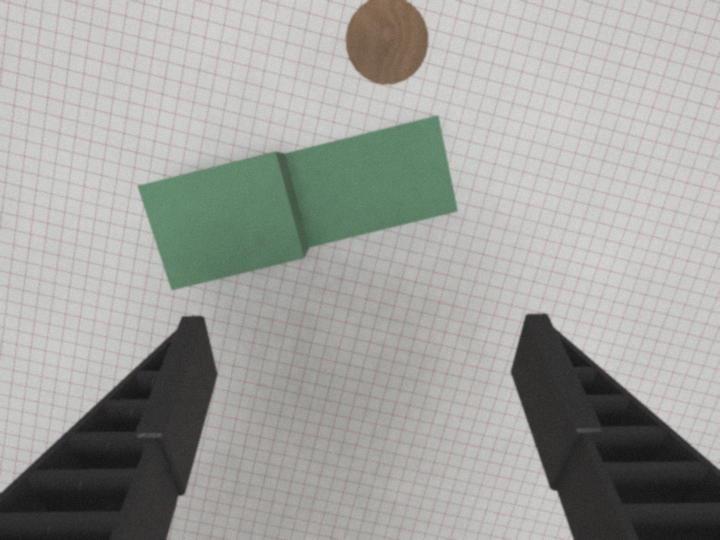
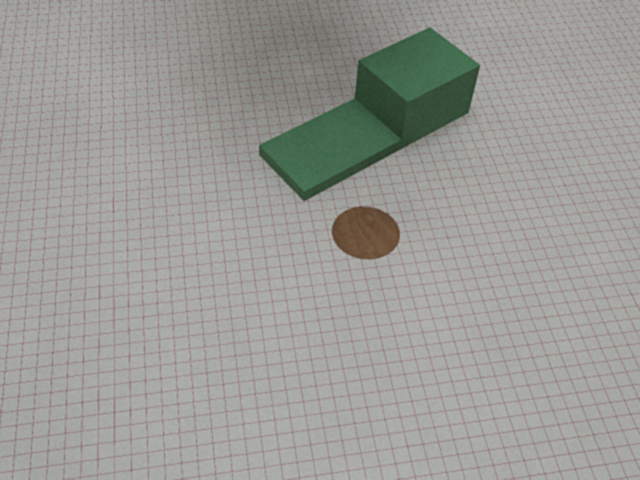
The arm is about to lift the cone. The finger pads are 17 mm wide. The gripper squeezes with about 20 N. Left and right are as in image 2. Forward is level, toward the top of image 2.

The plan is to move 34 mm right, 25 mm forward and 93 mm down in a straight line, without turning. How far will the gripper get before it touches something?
All the way
